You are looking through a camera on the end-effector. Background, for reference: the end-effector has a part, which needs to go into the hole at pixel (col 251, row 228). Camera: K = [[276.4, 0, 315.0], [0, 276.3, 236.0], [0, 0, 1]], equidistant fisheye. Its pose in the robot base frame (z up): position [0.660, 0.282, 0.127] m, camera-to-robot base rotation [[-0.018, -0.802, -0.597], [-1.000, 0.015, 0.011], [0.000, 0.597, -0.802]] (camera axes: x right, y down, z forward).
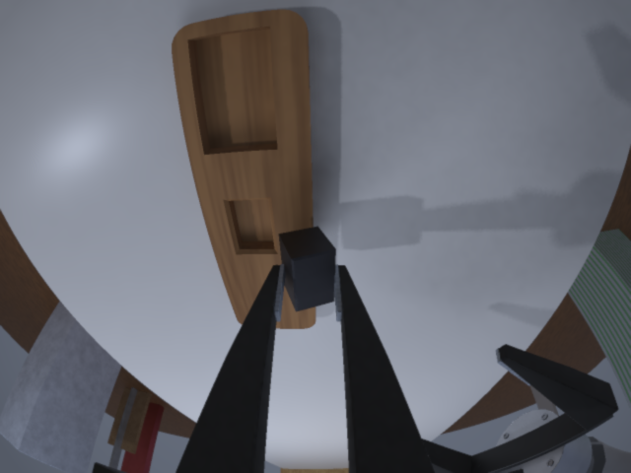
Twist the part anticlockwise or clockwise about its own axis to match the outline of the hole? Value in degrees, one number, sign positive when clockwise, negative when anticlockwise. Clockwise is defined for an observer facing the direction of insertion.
-1

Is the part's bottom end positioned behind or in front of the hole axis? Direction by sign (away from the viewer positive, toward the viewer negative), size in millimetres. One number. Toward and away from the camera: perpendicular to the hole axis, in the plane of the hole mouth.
4.2

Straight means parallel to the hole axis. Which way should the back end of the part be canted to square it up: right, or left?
It should be canted left.

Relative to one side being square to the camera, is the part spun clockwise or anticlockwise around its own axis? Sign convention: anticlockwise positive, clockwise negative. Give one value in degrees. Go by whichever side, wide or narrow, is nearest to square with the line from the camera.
-21

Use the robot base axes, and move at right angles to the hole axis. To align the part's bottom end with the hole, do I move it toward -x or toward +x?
+x

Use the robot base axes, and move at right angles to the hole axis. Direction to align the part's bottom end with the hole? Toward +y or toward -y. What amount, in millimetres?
+y, 24.9 mm

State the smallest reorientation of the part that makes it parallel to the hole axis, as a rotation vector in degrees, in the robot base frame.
[-20, -6, 0]

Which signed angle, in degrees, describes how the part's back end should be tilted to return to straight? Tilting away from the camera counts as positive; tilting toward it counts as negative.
+11°

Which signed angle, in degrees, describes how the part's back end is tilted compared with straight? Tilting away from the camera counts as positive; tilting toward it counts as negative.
-11°

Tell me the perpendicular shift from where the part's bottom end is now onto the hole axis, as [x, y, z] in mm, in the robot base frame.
[10.8, 24.9, 0.0]
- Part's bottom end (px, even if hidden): (299, 255)
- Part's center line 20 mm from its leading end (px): (312, 278)
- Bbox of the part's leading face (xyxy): [279, 227, 316, 281]
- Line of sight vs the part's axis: 37°
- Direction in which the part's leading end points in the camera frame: [-0.34, -0.47, 0.81]
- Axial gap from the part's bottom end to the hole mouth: 9.4 mm
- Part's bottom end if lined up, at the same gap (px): (248, 239)
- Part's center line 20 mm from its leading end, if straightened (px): (297, 284)
